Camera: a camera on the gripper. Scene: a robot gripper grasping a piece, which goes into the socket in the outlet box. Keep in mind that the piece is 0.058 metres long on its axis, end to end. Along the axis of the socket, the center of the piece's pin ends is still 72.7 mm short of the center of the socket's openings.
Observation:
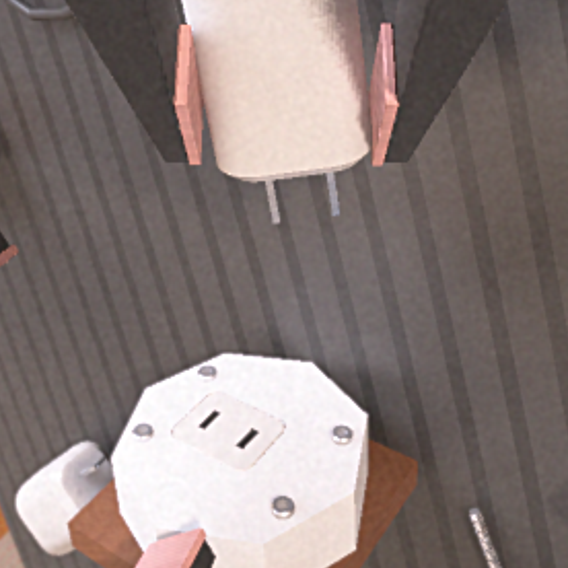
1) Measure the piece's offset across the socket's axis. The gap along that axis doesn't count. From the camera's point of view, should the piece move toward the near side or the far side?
Toward the far side.

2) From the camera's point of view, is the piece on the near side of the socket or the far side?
The near side.

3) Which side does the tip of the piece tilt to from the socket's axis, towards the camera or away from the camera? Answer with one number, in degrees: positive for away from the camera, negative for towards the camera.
+2.7

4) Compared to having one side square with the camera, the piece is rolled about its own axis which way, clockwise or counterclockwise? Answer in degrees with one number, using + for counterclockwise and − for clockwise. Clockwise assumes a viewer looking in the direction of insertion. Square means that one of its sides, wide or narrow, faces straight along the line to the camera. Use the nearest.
-3.7

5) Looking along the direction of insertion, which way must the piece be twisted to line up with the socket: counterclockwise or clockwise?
clockwise

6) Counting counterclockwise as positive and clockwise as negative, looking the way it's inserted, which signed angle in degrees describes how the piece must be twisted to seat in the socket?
-34.2°
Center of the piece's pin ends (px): (306, 212)
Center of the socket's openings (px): (228, 429)
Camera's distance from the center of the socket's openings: 24.5 cm
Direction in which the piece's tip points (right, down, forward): [0.16, 0.88, 0.44]
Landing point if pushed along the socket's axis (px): (317, 467)
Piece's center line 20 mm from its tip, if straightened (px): (302, 127)
